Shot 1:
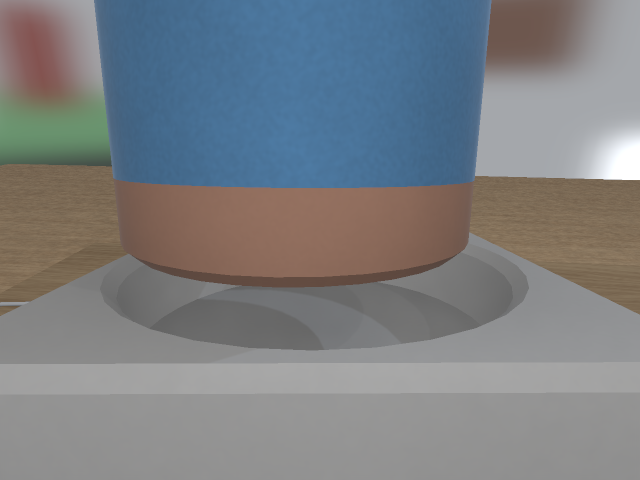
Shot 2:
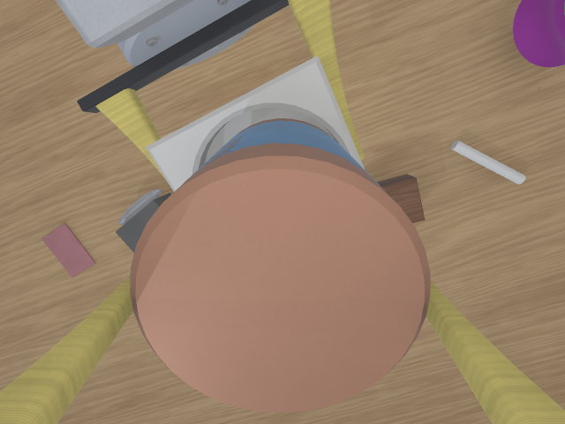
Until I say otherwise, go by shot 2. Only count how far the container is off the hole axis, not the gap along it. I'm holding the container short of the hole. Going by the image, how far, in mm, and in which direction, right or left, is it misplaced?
4.2 mm, right
